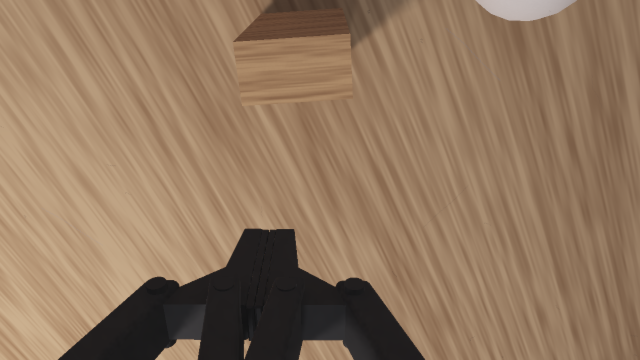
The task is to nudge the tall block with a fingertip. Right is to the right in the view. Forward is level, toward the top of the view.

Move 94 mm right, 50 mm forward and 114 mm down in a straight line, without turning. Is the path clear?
Yes
